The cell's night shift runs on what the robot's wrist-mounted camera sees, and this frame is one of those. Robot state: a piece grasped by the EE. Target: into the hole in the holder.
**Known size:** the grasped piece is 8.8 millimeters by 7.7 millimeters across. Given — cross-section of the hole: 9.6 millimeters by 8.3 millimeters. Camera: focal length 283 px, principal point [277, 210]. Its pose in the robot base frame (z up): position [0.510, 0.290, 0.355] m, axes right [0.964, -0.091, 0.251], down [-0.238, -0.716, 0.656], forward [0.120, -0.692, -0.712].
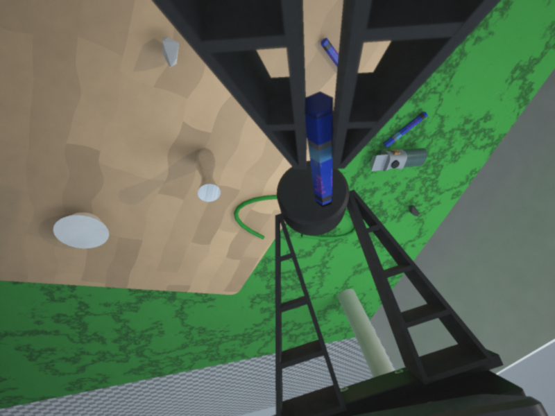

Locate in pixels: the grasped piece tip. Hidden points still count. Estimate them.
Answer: [323, 197]
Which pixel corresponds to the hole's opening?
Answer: [324, 199]
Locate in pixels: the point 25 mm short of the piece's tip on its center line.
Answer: [322, 173]
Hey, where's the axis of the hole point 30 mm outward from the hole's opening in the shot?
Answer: [326, 171]
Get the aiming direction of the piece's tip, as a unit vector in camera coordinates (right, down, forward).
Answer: [0.17, 0.34, 0.92]
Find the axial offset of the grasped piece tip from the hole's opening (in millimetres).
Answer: 13.0
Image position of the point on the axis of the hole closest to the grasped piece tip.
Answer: [325, 188]
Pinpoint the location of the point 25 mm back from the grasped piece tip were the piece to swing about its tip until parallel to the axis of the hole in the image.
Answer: [325, 172]
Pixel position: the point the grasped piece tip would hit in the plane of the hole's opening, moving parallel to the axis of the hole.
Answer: [322, 207]
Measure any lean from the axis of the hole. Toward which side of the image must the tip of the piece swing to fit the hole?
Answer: Left
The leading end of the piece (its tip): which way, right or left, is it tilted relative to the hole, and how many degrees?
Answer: Right, 3°
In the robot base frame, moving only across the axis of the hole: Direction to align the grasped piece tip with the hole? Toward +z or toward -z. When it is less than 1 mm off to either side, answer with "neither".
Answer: -z
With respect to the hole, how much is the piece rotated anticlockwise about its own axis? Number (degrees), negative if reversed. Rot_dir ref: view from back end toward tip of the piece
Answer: 4
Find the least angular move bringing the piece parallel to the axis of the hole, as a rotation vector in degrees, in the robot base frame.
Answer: [0, 1, -3]
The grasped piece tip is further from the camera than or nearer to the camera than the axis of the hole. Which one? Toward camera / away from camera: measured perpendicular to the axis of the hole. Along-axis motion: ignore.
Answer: nearer
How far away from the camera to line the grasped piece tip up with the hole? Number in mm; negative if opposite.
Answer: 4.7
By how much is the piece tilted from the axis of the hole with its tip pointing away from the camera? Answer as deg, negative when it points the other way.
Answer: 1
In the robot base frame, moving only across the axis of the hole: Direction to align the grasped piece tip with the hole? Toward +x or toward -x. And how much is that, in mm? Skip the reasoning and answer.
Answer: 2.1 mm +x
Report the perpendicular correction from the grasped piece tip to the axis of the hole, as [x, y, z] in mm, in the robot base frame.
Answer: [2.1, 1.9, -3.7]
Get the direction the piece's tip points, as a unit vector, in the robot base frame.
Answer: [0.20, -0.90, -0.39]
